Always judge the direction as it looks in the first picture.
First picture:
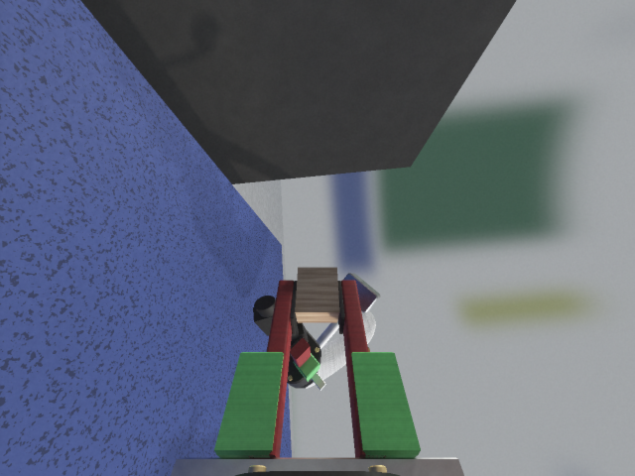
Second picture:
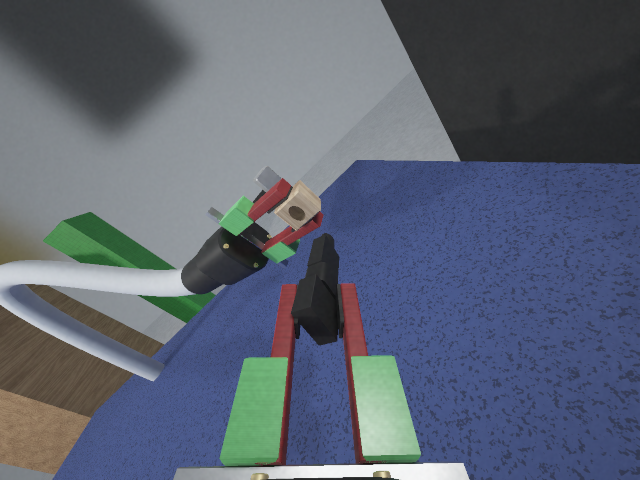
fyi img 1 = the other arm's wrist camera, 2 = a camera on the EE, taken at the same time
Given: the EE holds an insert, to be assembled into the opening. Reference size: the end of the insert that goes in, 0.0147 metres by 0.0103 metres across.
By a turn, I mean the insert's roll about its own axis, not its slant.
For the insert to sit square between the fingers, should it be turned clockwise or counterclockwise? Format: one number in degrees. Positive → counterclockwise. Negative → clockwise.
29.0
